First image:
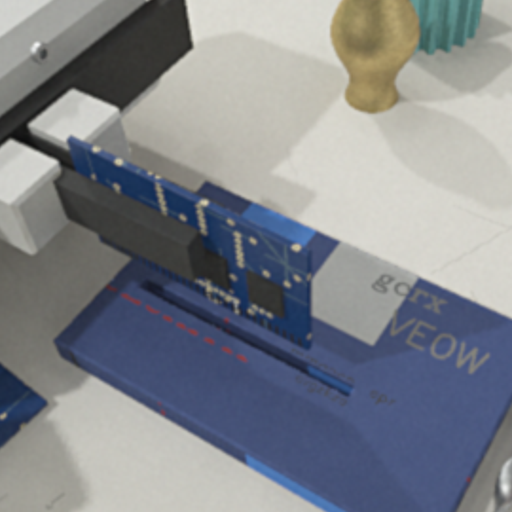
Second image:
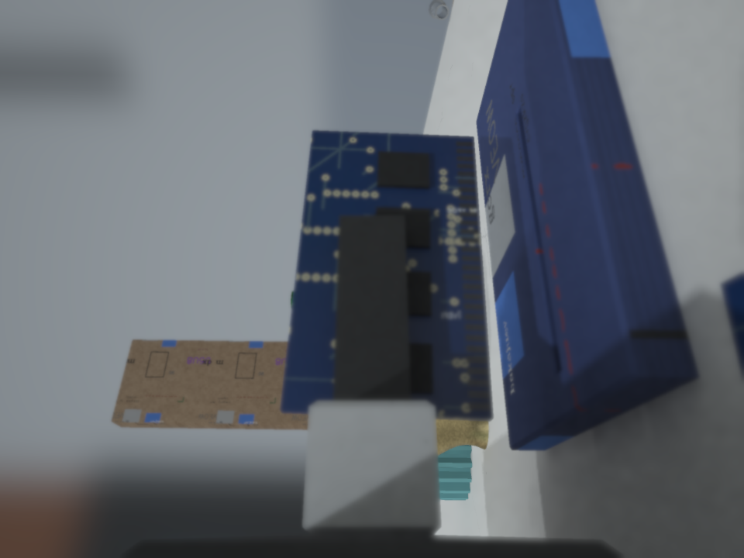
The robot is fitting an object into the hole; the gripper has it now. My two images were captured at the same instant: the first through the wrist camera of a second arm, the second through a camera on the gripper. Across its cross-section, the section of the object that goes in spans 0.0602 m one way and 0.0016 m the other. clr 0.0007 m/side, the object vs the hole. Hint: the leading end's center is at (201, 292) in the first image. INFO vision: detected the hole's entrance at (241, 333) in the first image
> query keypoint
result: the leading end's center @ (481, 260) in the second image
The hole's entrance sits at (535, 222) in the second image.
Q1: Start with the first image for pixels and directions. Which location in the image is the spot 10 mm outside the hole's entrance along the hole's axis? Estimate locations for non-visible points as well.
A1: (237, 309)
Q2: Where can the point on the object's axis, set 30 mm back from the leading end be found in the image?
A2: (184, 207)
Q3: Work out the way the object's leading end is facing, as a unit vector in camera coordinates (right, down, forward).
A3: [0.00, 0.61, 0.79]
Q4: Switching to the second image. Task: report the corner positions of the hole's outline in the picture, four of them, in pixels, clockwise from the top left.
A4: (519, 103), (560, 369), (555, 374), (516, 113)
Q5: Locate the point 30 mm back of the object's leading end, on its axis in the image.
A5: (325, 254)
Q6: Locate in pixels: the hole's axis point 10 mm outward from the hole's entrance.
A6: (485, 222)
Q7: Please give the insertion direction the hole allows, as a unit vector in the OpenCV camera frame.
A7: [1.00, 0.01, 0.00]
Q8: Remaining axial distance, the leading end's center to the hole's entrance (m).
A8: 0.0118 m
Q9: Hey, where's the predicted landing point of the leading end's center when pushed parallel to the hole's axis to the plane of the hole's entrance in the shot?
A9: (543, 261)
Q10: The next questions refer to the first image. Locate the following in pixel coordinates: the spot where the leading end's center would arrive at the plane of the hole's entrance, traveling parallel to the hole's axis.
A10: (207, 320)
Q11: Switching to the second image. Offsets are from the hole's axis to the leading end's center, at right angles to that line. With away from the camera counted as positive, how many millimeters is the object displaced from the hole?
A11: -5.9 mm
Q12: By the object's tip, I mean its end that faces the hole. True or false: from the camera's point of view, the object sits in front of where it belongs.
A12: True
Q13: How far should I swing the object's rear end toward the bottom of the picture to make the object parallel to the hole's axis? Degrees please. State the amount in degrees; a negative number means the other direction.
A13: +1.5
